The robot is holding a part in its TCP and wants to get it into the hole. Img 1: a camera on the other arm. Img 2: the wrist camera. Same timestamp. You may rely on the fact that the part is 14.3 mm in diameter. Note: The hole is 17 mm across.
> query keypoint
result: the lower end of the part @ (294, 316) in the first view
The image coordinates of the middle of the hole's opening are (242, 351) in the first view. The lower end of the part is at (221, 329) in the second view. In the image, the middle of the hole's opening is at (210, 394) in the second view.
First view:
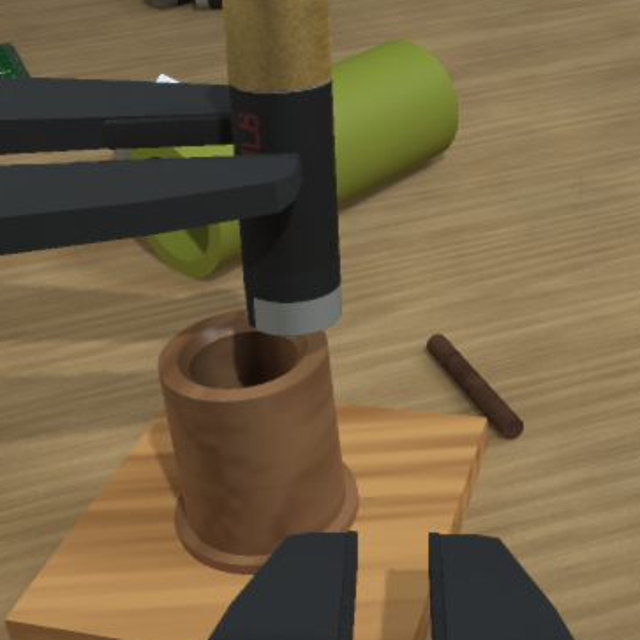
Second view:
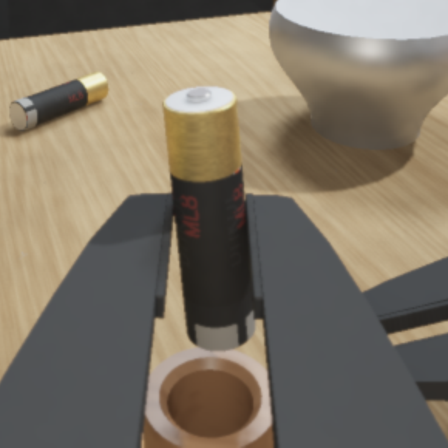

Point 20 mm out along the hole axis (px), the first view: (224, 236)
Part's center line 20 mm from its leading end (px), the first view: (286, 190)
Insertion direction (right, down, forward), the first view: [0.08, 0.90, 0.43]
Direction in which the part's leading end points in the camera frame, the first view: [0.03, 0.94, 0.35]
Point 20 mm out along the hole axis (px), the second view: (211, 306)
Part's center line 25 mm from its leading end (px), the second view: (210, 217)
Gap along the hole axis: 7 mm
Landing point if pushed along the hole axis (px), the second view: (220, 359)
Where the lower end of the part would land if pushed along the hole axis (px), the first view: (300, 358)
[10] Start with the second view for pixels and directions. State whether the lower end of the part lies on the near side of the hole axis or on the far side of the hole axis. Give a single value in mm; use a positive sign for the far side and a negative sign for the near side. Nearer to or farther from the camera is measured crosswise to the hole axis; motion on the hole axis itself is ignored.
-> 9
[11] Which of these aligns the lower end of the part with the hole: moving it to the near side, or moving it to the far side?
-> Near side
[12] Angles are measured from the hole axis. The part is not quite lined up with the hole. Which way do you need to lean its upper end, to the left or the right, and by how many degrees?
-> To the right, 5.5°
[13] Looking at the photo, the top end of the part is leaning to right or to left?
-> left
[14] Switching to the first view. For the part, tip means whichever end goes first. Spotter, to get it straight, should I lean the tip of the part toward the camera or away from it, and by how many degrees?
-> Away from the camera, 4.6°
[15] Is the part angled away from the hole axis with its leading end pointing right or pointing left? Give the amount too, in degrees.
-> 4.0° left
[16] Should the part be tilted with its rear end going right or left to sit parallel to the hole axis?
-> Left
